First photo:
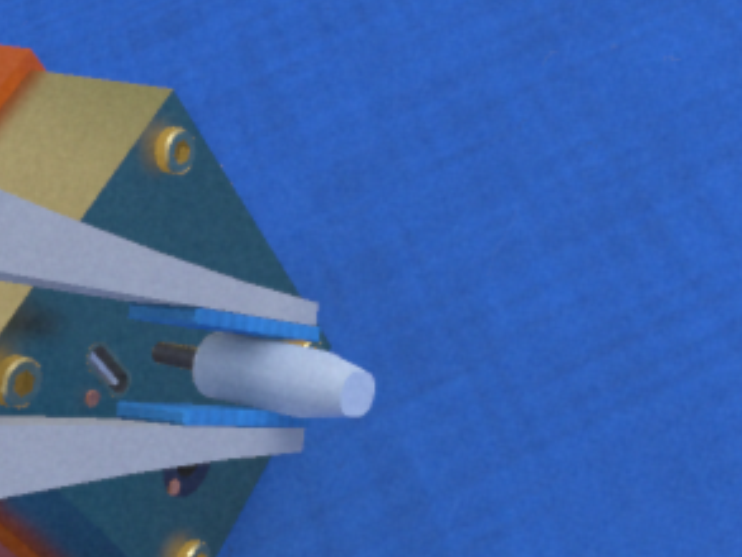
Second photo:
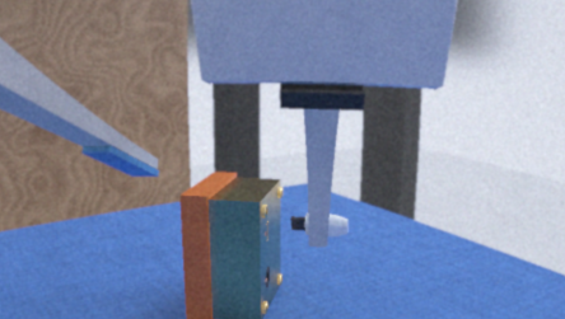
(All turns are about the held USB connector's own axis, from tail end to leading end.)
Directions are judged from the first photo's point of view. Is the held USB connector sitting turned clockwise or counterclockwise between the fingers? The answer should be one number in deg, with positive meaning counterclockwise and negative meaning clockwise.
0
